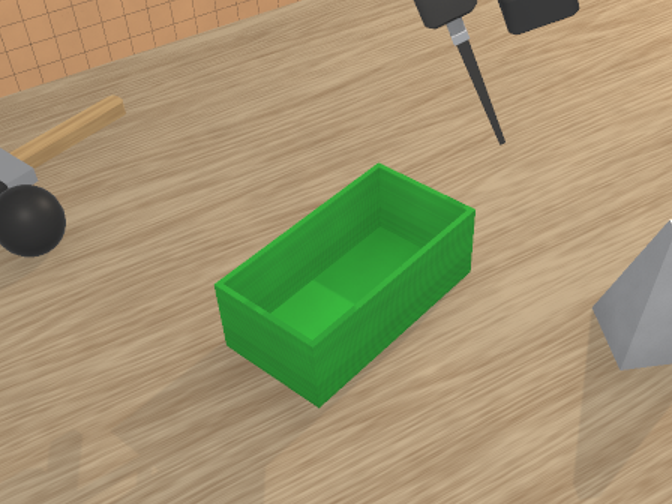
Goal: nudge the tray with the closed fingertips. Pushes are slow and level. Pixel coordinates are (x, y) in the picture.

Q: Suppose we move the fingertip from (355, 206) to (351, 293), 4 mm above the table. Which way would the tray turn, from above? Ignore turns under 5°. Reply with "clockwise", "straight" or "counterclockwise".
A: clockwise
